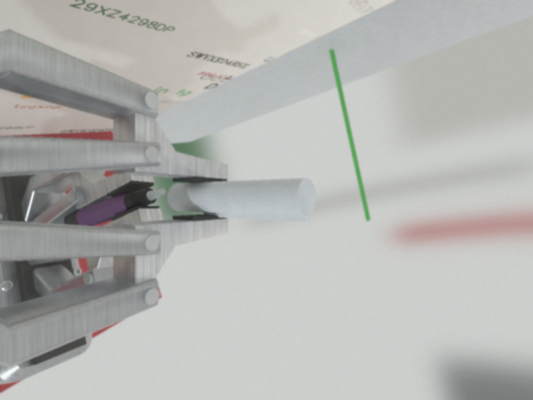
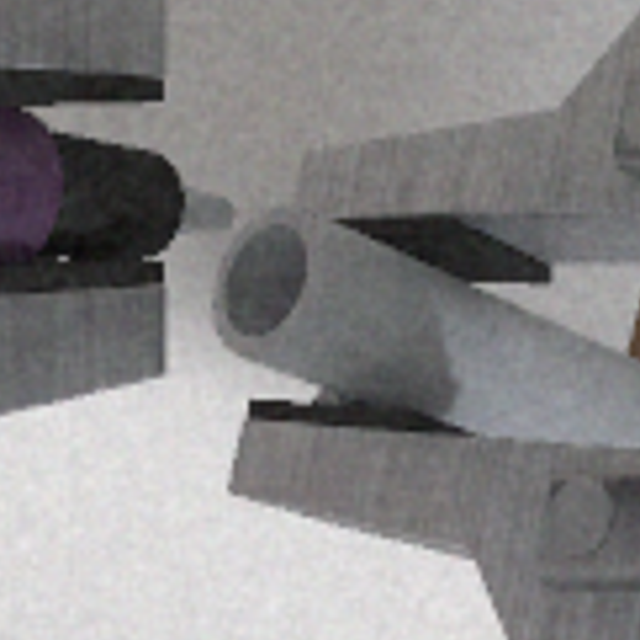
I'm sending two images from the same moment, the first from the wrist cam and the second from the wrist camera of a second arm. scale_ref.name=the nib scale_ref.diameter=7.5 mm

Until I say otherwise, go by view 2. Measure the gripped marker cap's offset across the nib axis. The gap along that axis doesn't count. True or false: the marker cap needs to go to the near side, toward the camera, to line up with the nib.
True
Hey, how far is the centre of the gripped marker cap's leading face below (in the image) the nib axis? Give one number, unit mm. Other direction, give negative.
4.0
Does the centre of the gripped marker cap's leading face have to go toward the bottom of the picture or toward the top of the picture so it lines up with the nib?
Up
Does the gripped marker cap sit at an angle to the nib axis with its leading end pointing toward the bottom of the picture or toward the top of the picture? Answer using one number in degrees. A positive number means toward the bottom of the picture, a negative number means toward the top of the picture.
-13.2
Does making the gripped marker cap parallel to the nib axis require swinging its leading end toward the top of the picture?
No
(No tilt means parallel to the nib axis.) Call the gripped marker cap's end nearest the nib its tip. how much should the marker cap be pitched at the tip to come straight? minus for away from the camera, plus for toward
+9.6°
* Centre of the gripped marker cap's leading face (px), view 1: [178, 197]
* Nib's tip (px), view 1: [163, 191]
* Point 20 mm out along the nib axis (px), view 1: [202, 178]
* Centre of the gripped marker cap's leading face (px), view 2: [265, 279]
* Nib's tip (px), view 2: [221, 214]
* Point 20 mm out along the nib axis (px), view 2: [400, 236]
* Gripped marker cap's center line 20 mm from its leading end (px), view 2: [456, 358]
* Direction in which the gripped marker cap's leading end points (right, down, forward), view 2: [-0.66, -0.32, -0.68]
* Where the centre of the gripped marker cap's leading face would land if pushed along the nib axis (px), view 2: [204, 274]
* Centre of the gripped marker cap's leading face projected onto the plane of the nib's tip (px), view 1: [167, 200]
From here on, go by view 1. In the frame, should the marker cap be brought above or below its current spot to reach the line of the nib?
Above
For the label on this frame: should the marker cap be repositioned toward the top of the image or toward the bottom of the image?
Top
